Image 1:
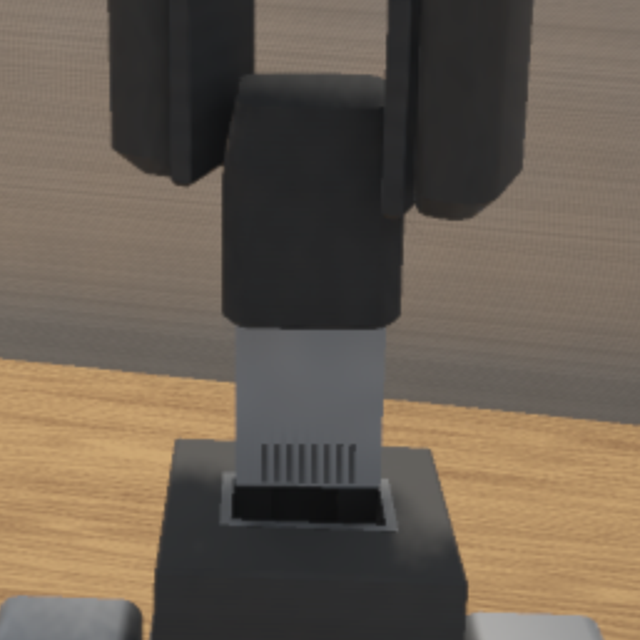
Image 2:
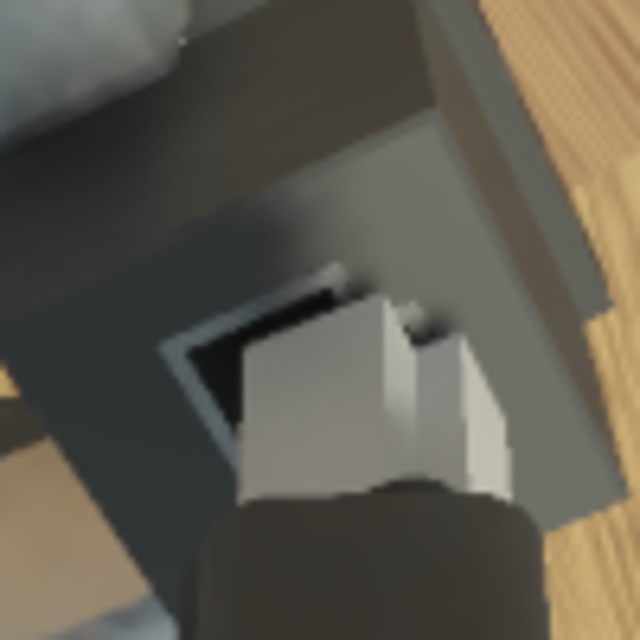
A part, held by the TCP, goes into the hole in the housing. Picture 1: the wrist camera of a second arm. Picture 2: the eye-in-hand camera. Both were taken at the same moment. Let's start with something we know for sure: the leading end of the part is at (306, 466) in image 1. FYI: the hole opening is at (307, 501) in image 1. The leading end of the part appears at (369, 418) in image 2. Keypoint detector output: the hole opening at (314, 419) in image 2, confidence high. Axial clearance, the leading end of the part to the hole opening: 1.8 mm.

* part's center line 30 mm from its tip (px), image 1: (313, 116)
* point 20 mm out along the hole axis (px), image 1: (320, 264)
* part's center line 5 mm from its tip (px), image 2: (369, 484)
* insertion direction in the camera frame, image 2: [-0.07, -0.70, 0.71]
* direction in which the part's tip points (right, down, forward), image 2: [0.01, -0.70, 0.72]
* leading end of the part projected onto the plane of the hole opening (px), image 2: (365, 395)
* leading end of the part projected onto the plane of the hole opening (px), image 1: (305, 486)

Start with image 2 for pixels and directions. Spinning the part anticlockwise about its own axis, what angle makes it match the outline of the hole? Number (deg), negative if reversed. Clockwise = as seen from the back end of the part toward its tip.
0

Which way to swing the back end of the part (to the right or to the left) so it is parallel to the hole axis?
right

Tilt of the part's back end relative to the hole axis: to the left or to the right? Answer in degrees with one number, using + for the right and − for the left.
-5

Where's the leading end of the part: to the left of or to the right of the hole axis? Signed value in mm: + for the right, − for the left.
2

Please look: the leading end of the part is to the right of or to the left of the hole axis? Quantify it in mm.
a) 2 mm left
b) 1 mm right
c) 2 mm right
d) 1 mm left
c

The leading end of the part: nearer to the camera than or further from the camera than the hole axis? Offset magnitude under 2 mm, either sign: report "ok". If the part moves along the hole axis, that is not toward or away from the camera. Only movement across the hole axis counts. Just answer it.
ok

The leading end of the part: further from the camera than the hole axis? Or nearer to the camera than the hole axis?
nearer

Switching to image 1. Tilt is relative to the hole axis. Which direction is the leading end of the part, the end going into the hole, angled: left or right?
right

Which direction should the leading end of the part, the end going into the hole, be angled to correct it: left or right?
left
